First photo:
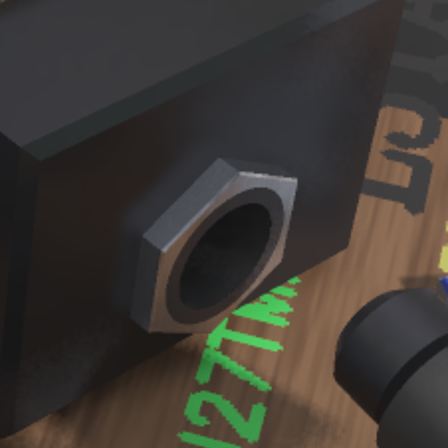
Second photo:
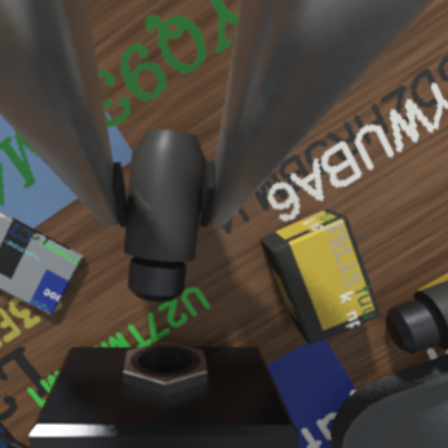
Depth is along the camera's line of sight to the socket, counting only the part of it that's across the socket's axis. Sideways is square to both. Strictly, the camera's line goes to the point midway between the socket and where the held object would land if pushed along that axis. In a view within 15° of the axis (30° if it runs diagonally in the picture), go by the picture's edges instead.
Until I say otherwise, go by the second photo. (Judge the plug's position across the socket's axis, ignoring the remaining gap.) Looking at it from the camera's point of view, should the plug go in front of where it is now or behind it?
behind

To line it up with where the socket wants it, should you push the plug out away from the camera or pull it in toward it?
Push out

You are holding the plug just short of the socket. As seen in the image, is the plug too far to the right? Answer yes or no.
No

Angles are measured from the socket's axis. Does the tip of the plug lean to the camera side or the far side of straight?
It leans to the camera side, by 4.1°.

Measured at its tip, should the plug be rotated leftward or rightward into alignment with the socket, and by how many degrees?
Rightward, 6.0°
